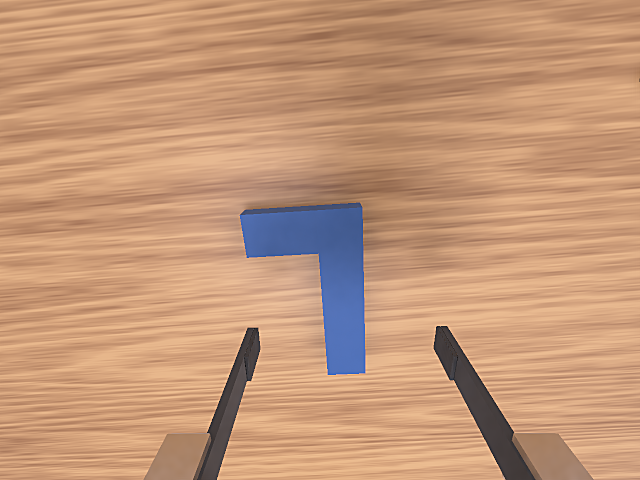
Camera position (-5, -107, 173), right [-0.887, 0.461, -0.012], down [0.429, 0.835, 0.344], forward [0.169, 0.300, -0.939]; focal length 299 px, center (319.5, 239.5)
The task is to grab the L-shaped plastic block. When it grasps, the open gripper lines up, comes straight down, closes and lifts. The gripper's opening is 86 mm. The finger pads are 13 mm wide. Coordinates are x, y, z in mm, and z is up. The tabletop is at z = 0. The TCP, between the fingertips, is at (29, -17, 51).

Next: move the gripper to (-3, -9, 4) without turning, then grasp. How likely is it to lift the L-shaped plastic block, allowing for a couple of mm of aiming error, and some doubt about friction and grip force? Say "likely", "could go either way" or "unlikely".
could go either way
